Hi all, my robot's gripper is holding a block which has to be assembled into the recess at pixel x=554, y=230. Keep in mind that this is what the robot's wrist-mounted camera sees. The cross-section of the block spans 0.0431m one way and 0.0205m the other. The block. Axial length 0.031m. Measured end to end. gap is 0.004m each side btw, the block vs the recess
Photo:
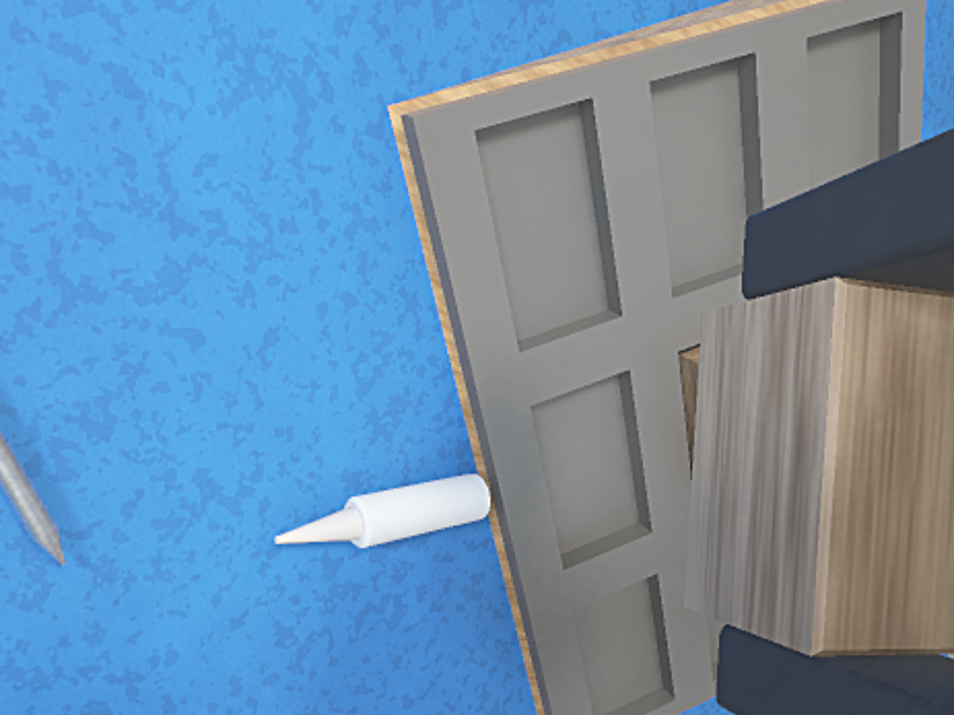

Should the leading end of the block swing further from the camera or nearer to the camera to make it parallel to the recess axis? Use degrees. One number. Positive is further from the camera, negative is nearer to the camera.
-14

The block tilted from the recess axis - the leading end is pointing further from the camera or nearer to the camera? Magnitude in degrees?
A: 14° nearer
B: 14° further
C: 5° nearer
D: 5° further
B

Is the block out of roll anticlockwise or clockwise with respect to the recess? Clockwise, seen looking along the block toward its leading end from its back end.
Clockwise

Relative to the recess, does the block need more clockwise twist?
No.

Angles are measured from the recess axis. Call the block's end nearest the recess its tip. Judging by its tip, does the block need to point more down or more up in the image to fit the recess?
up

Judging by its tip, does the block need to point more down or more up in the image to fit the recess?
up
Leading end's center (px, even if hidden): (751, 463)
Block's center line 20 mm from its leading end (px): (838, 468)
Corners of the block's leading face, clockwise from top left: (704, 320), (813, 331), (795, 600), (686, 600)
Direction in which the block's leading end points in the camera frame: [-0.28, -0.04, 0.96]
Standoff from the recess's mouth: 88.5 mm
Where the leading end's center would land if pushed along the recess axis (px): (517, 321)
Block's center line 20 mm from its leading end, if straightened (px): (845, 521)
